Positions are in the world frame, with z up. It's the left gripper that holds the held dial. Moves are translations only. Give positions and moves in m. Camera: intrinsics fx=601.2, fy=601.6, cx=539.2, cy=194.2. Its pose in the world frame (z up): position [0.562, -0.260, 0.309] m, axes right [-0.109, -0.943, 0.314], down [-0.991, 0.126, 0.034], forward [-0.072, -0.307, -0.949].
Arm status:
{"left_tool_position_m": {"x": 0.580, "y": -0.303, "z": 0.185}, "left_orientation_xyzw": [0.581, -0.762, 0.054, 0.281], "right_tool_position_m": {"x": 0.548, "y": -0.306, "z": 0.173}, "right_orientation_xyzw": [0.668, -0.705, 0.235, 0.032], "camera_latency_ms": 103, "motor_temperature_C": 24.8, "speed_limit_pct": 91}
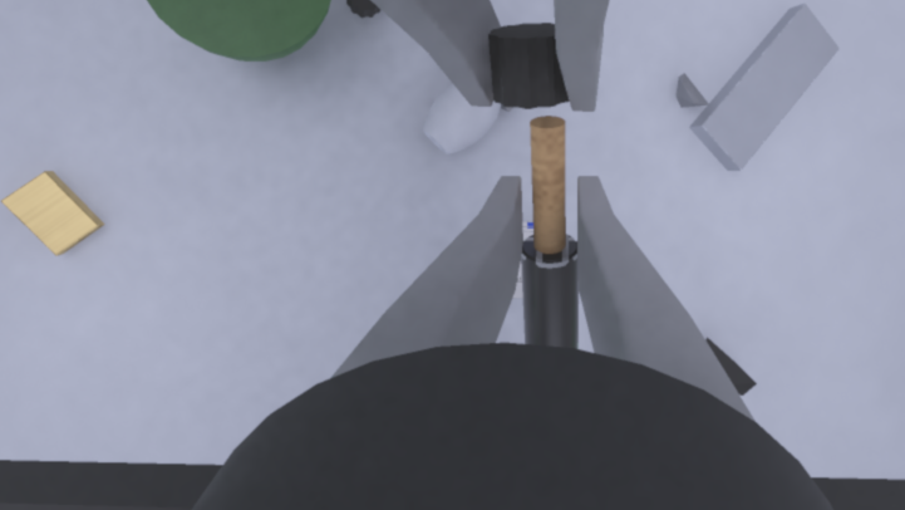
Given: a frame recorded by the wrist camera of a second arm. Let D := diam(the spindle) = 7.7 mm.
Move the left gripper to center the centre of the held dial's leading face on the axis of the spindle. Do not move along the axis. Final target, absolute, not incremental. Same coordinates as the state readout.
{"x": 0.579, "y": -0.305, "z": 0.186}
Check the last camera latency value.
103 ms
